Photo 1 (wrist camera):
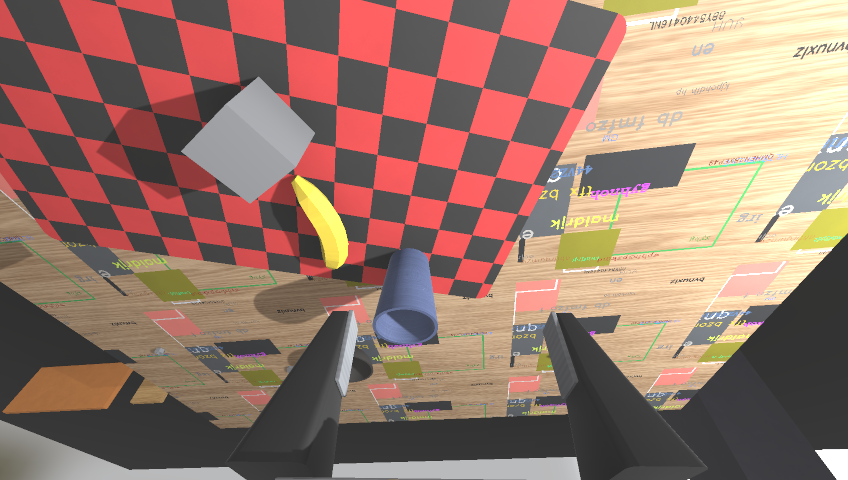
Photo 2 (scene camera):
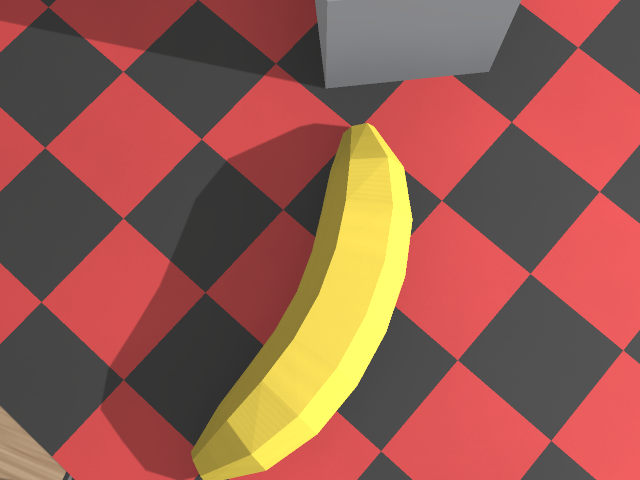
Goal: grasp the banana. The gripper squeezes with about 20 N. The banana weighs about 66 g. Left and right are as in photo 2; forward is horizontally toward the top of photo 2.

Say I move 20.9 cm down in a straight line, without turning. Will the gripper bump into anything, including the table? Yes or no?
No
